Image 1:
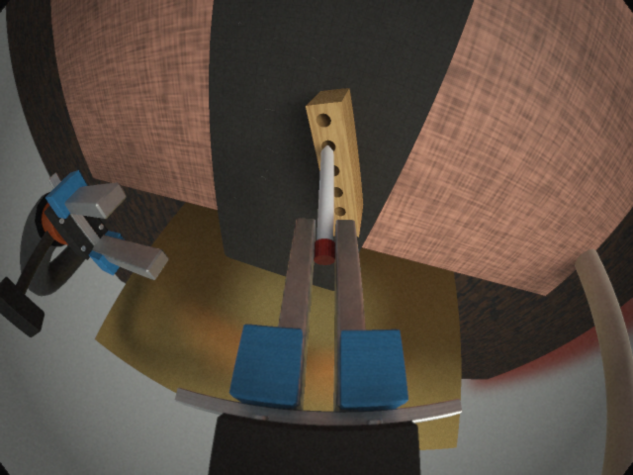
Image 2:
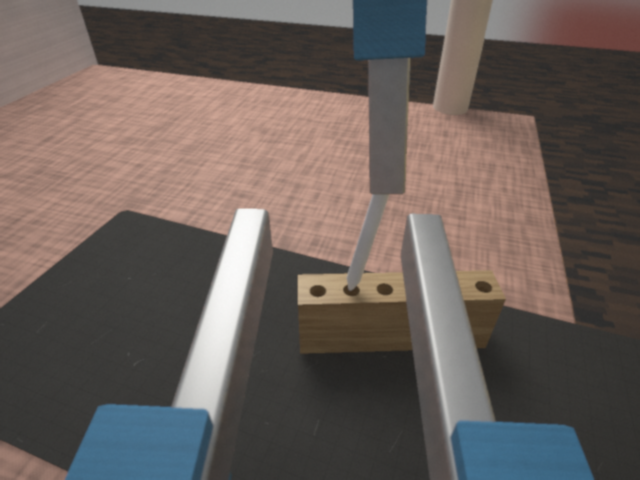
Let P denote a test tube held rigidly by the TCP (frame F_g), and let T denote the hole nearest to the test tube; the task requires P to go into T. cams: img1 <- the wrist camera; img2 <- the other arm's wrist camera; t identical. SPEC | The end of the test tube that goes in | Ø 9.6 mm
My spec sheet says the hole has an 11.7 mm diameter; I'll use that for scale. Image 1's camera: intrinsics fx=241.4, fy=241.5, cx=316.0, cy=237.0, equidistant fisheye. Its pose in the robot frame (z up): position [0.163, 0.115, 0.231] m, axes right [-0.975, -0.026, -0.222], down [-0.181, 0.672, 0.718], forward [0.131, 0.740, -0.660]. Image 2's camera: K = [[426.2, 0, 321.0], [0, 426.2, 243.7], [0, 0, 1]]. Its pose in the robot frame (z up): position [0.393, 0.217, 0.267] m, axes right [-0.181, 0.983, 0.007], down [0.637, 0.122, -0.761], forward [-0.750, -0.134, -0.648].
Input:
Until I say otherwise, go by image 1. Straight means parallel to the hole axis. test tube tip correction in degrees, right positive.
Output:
13.0

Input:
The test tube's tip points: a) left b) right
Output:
a

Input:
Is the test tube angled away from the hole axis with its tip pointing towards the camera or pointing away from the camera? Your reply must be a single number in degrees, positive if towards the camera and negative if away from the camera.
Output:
6.8

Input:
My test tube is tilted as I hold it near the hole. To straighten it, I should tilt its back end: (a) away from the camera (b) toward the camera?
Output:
b

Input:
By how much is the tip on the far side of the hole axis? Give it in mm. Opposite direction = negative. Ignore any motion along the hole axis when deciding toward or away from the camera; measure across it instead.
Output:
-0.5
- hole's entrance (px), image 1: (328, 146)
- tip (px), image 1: (327, 146)
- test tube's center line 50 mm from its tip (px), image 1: (326, 191)
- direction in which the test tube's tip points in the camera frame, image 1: [0.05, -0.85, 0.53]
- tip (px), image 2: (350, 289)
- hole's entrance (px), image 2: (351, 290)
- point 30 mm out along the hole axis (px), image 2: (353, 257)
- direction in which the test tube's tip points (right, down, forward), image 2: [-0.22, 0.83, 0.52]
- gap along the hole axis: 1.3 mm
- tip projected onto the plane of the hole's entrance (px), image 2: (350, 290)
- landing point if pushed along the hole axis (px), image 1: (327, 145)

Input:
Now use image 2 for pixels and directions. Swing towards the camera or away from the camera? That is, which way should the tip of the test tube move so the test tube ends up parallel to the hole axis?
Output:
away

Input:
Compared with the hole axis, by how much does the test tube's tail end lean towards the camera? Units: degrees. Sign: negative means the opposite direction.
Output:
-9.7

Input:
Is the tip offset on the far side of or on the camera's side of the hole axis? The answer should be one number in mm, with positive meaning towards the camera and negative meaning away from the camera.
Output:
0.7

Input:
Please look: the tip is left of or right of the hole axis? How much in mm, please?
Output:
left, 0.8 mm
